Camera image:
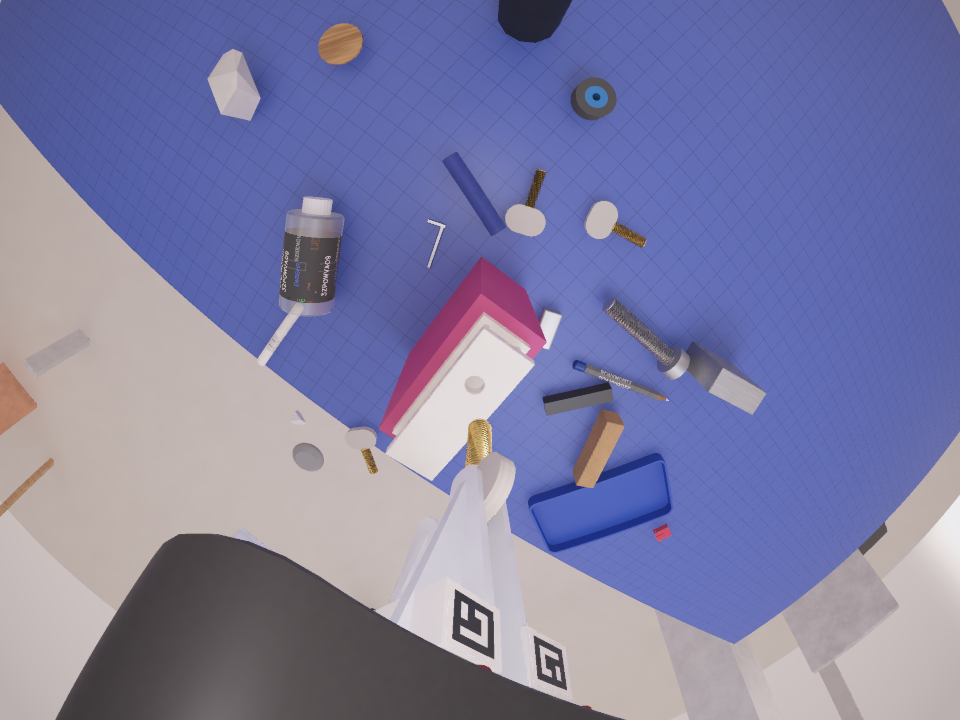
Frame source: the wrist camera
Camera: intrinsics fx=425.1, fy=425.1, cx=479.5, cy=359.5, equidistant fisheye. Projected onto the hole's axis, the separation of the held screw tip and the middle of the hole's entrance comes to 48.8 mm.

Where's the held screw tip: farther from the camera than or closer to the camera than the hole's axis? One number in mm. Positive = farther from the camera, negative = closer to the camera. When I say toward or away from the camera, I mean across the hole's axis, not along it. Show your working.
Tip at (479, 428), hole at (474, 385)
Gap along the axis ≈ 48.8 mm
Pushed straight in, it lands at (480, 377)
Its miss has a component of 7.5 px closer to the camera
Scale that way ≈ 1.72 px/mm
Offset = 7.5 / 1.72 = 4.4 mm
=> -4.4
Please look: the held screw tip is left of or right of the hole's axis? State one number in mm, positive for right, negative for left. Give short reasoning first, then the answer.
Tip at (479, 428), hole at (474, 385)
Gap along the axis ≈ 48.8 mm
Pushed straight in, it lands at (480, 377)
Its miss has a component of 5.6 px right
Scale that way ≈ 1.92 px/mm
Offset = 5.6 / 1.92 = 2.9 mm
=> 2.9
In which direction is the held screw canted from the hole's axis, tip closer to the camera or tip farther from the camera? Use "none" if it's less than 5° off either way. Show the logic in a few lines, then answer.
Tip at (479, 428)
20 mm back along its center line: (479, 455)
If it were straight, that would be at (479, 456)
The difference has a component of 0.5 px closer to the camera
At about 2.13 px/mm, that's 0.5 / 2.13 = 0.2 mm
Its rear end leans asin(0.2 / 20) = 1° that way, so its tip points farther from the camera
=> none
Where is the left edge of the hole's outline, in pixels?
(464, 385)
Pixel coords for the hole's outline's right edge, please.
(484, 385)
